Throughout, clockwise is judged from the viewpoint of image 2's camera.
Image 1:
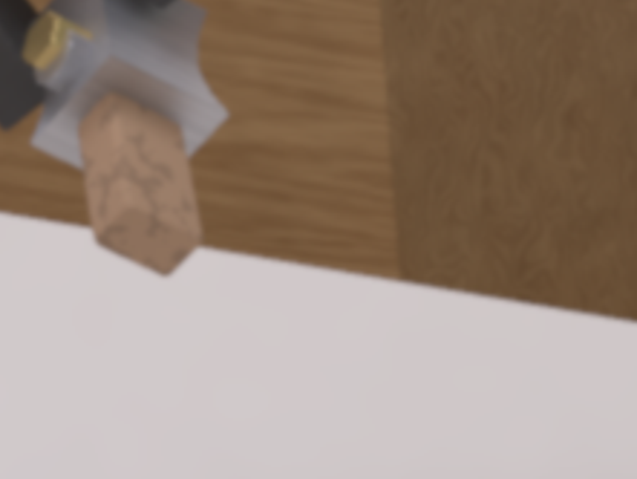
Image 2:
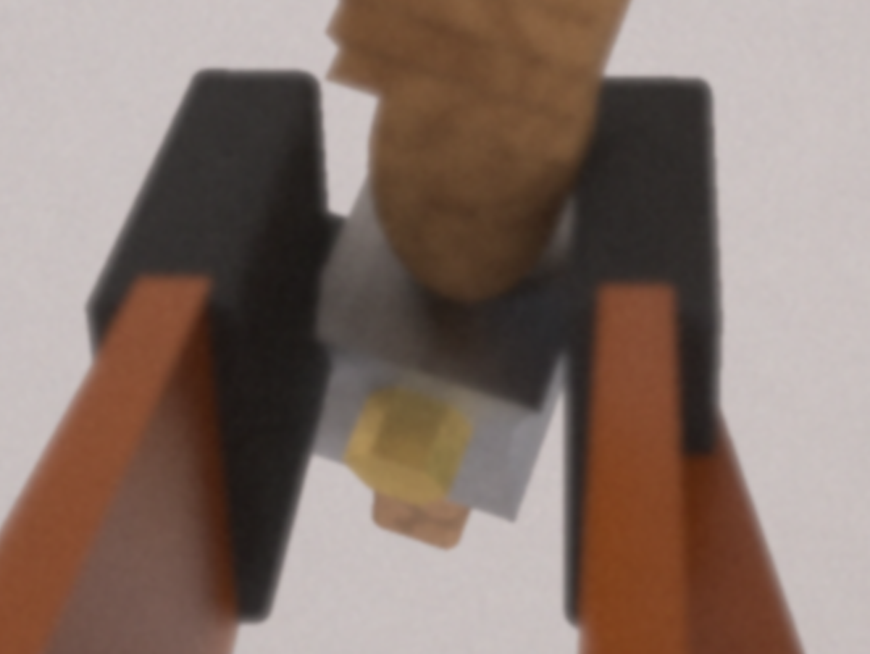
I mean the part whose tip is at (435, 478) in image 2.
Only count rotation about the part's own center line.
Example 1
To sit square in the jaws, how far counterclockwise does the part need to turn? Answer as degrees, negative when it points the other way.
16
